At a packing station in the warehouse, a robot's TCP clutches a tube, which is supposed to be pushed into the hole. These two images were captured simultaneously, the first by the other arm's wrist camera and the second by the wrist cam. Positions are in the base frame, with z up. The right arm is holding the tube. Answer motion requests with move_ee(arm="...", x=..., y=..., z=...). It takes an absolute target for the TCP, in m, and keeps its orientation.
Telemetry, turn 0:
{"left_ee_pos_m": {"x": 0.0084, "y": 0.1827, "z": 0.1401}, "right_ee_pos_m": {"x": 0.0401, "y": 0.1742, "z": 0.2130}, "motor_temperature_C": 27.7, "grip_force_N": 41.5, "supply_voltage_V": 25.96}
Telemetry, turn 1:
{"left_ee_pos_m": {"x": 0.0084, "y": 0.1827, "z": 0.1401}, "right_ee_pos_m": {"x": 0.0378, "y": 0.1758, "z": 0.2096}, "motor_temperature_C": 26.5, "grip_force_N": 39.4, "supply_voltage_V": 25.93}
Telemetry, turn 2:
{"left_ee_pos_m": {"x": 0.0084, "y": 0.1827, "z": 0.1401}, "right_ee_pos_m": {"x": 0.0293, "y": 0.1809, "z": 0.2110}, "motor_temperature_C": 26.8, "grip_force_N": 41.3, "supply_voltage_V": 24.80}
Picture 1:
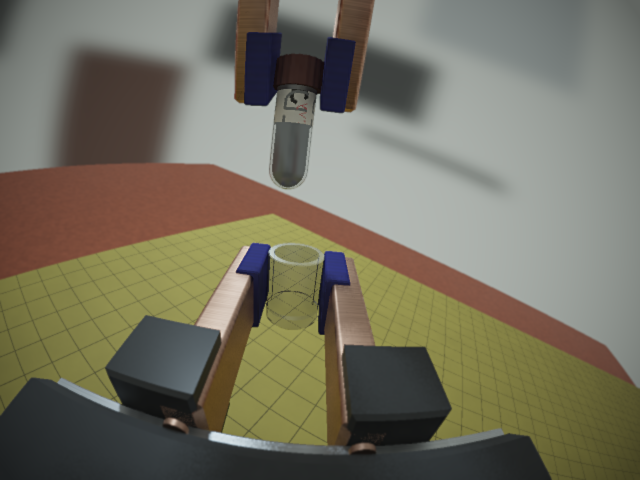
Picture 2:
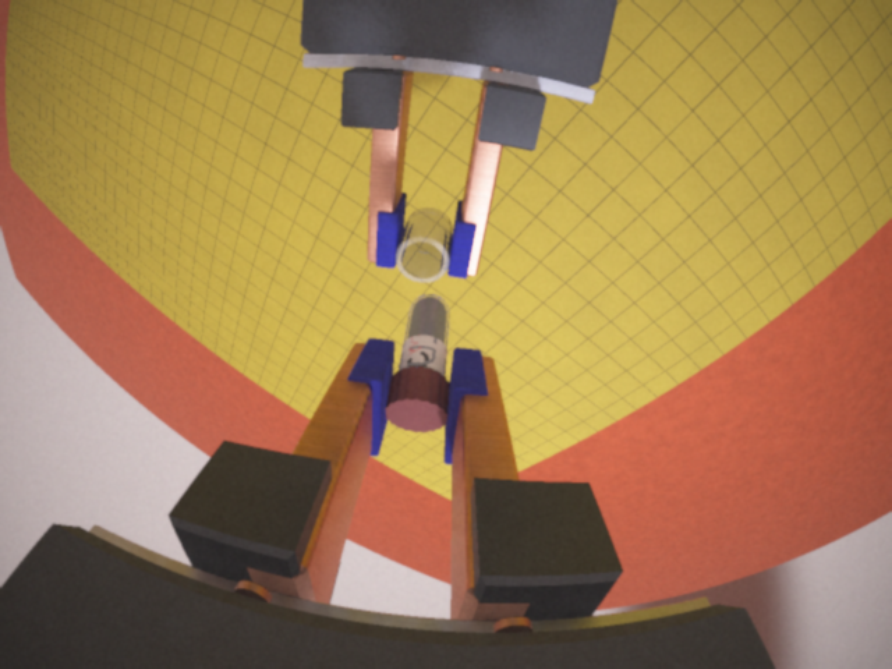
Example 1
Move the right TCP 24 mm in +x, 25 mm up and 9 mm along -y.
move_ee(arm="right", x=0.0533, y=0.1719, z=0.2360)
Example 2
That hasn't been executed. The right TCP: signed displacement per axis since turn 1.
{"x": -0.0085, "y": 0.0051, "z": 0.0014}
